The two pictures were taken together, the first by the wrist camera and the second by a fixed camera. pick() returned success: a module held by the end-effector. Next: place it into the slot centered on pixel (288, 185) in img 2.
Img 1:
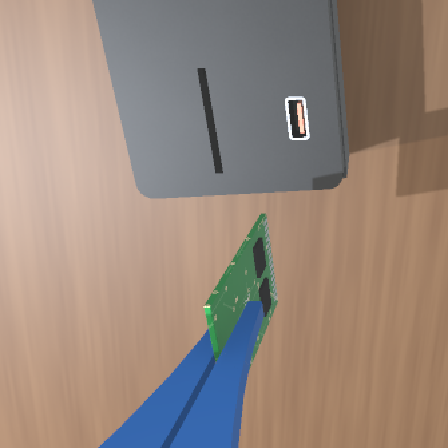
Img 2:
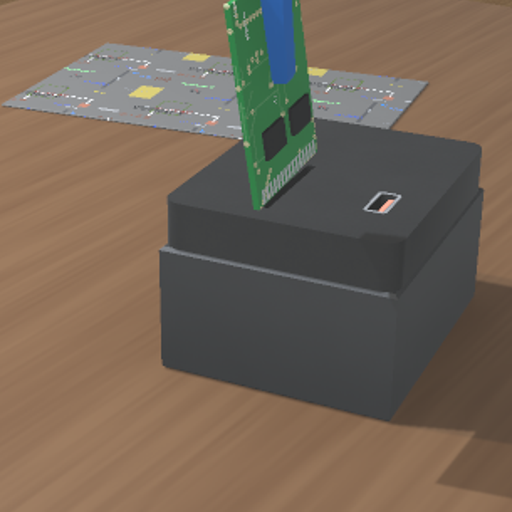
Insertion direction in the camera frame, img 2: [-0.01, 0.90, 0.43]

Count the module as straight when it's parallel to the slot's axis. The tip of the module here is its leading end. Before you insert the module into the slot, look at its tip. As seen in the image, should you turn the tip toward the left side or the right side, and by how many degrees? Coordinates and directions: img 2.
The left side, 8 degrees

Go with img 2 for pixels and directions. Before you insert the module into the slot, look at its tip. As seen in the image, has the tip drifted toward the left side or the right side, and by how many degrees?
The right side, 8 degrees

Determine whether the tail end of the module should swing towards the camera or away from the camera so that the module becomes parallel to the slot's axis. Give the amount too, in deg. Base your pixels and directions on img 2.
Away, 3°
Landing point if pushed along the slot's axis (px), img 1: (279, 236)

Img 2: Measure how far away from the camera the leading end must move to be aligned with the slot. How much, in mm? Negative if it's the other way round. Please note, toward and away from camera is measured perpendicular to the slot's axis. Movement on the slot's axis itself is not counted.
44.0

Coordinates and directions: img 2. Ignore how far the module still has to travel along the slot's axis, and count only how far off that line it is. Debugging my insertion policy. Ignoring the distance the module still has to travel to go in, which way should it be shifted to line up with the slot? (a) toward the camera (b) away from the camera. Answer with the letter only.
b
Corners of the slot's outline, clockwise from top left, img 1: (196, 68), (205, 68), (223, 172), (215, 173)
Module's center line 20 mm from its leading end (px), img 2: (276, 102)

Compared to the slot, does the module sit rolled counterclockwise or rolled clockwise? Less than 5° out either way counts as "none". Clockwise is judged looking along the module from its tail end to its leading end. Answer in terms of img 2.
none

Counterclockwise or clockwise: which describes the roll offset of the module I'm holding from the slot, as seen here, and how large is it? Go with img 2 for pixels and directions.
Clockwise, 2°.
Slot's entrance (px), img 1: (210, 122)
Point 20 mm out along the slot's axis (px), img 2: (290, 117)
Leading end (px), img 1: (270, 258)
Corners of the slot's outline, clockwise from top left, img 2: (259, 206), (307, 165), (315, 166), (268, 208)
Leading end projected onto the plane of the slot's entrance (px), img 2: (285, 253)
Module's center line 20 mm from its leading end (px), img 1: (252, 294)
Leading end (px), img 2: (286, 179)
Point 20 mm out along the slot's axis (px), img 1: (192, 135)

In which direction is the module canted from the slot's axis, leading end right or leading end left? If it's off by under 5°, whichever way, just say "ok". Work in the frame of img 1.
Right

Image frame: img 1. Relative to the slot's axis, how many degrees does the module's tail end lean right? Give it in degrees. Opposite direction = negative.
-6

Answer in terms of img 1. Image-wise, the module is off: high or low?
Low

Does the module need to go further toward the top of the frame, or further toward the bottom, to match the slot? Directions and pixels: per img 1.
Further toward the top
